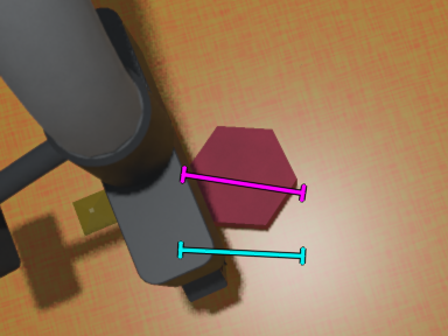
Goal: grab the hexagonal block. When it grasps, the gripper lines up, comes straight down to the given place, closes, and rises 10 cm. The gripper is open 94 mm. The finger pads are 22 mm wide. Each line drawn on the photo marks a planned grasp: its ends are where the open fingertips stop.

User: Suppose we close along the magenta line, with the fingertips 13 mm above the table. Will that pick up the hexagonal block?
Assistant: Yes
